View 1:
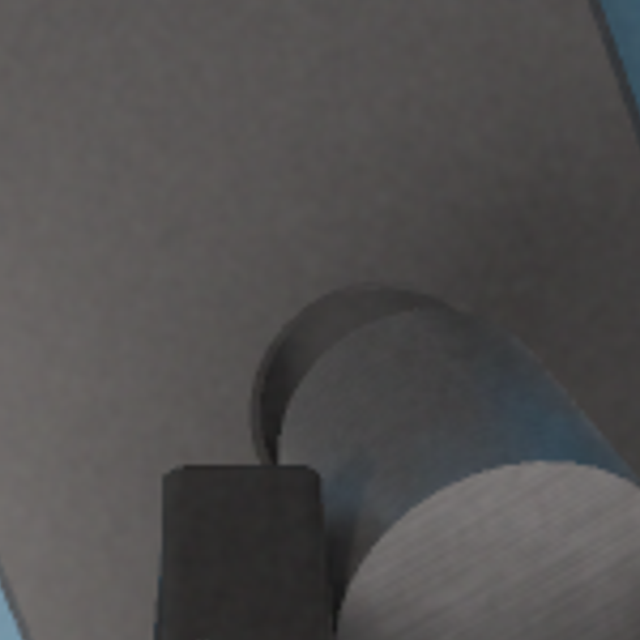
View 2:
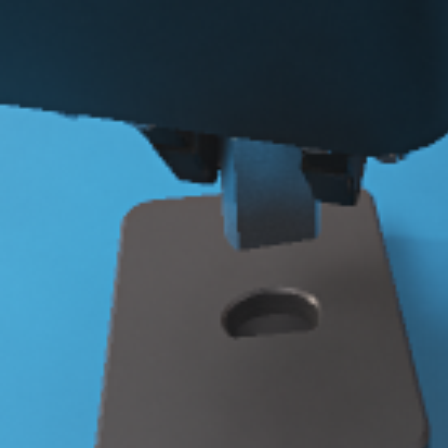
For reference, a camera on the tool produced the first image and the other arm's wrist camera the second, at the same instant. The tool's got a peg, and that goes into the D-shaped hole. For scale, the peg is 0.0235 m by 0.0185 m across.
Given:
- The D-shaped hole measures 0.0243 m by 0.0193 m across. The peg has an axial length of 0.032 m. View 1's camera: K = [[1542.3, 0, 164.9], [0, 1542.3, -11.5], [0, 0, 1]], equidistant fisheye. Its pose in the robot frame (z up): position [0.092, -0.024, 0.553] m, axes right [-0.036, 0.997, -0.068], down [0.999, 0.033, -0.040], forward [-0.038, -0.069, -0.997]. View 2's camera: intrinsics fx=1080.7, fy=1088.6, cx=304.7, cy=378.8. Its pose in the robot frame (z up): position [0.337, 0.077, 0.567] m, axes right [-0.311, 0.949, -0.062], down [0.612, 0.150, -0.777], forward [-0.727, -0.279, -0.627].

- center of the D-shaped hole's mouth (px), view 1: [384, 412]
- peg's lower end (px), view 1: [422, 445]
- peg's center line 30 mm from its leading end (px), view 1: [512, 617]
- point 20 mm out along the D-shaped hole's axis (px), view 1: [401, 466]
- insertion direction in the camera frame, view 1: [0.07, 0.04, 1.00]
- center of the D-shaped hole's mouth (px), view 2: [271, 315]
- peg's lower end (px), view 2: [271, 227]
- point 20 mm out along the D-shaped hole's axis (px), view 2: [265, 249]
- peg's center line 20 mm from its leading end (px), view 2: [270, 159]
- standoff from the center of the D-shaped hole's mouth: 24.5 mm
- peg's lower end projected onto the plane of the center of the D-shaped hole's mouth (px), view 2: [279, 309]
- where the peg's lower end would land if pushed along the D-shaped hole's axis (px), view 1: [398, 382]
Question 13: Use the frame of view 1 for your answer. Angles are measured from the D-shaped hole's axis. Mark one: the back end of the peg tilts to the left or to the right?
right
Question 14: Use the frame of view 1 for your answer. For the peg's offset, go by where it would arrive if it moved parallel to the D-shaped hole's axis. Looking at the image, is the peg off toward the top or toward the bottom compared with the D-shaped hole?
It's off toward the top of the image.
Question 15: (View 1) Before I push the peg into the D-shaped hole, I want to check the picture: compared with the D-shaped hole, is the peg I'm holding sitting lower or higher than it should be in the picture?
higher
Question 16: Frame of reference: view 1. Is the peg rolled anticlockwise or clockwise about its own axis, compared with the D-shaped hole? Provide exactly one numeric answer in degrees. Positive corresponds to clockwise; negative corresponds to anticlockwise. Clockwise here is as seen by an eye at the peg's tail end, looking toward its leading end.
-9
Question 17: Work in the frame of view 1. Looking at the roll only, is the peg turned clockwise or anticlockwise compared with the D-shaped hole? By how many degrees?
anticlockwise, 9°
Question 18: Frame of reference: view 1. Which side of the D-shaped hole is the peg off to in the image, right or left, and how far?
Right, 1.2 mm
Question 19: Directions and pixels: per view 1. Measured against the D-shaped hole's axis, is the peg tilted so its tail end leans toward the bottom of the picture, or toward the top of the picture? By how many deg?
down, 7°
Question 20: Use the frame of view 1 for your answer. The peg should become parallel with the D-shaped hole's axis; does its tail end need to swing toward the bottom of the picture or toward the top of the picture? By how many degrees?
up, 7°
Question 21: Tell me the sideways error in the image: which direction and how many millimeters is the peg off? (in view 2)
Right, 2.2 mm
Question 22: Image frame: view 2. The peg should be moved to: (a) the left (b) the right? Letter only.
a
